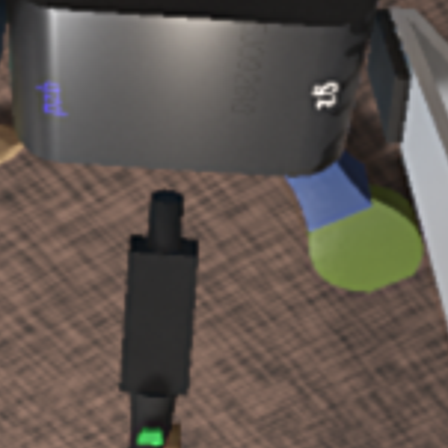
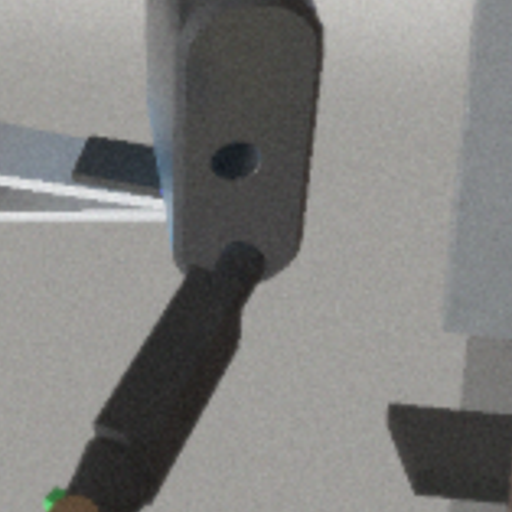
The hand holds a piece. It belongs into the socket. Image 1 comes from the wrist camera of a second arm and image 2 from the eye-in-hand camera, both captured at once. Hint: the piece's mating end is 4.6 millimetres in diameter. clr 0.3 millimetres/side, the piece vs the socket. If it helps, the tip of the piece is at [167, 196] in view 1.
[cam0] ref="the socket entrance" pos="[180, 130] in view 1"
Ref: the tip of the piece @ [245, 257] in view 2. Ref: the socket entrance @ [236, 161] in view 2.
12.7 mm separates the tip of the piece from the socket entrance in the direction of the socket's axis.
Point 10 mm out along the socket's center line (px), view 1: [176, 177]
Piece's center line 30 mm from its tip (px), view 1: [152, 409]
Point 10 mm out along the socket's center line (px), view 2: [252, 229]
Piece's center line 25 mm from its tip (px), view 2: [128, 455]
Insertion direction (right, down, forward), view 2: [-0.14, -0.67, 0.73]
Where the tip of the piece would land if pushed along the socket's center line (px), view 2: [225, 169]
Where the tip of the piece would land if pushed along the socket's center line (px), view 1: [171, 137]

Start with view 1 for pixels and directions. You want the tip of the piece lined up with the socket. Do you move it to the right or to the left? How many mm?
Right, 1.0 mm

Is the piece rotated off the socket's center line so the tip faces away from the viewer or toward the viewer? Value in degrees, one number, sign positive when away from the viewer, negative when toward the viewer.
+33

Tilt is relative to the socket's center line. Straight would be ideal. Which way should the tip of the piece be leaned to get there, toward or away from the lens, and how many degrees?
Toward the lens, 33°

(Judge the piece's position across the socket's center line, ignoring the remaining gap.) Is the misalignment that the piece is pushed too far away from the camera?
No

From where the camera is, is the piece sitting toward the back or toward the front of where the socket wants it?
front
